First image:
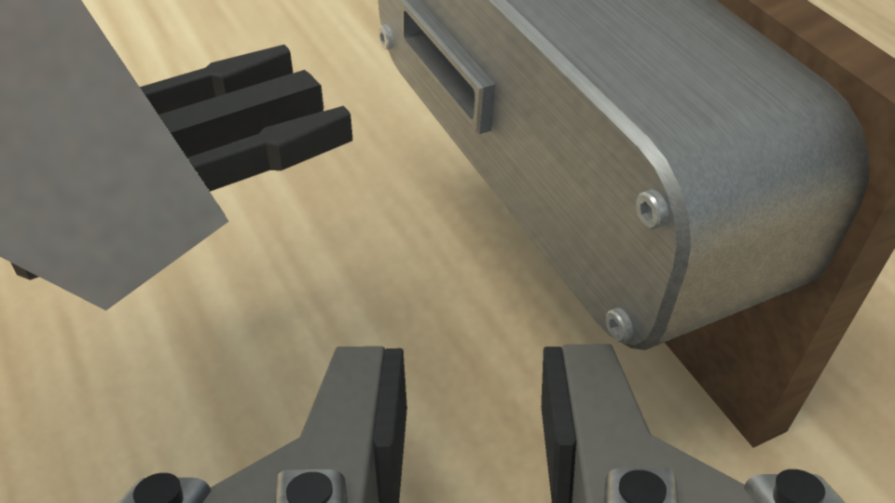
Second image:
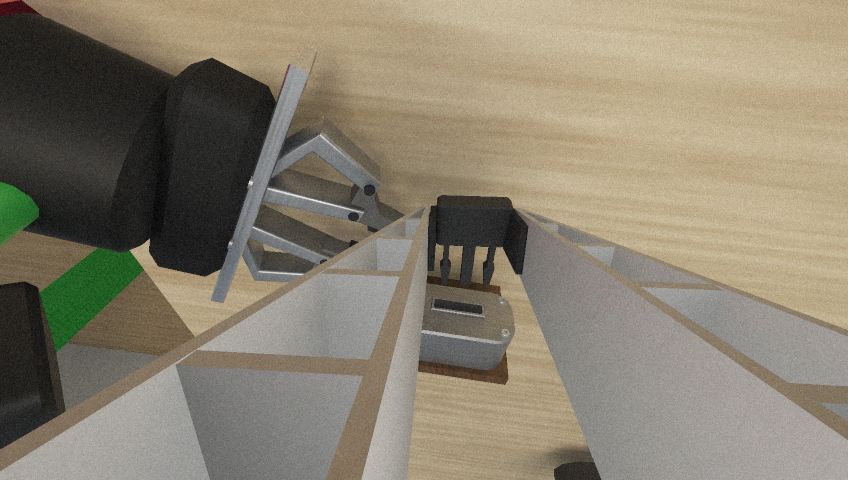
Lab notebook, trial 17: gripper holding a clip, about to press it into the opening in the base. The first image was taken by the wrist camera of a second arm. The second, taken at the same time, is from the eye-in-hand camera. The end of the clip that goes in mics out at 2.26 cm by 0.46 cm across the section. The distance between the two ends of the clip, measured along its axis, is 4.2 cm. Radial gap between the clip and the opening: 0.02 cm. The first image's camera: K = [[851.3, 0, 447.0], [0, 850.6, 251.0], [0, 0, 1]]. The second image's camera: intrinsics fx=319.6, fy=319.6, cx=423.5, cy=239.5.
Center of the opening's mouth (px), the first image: [436, 62]
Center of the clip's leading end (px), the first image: [316, 90]
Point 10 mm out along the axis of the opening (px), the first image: [372, 78]
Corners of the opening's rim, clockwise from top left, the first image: [403, 8], [475, 91], [473, 122], [403, 38]
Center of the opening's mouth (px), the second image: [458, 306]
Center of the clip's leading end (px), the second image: [465, 281]
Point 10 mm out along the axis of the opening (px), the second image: [461, 292]
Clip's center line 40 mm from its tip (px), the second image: [473, 206]
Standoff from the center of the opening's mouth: 18.1 mm
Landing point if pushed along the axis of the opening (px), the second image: [458, 306]
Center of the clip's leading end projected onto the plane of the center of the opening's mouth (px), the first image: [436, 61]
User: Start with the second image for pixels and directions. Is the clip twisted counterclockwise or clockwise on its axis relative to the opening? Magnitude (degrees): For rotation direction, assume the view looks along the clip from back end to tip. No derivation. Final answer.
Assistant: Counterclockwise, 3°
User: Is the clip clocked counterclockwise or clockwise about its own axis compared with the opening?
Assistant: Counterclockwise
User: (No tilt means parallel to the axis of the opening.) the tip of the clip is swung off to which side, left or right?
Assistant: right
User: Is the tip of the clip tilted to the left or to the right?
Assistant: The tip is tilted to the right.
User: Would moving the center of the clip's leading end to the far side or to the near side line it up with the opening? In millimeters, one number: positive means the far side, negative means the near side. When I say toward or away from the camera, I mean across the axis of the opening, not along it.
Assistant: 0.2
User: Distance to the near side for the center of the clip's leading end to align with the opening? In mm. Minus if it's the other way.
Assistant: -0.2
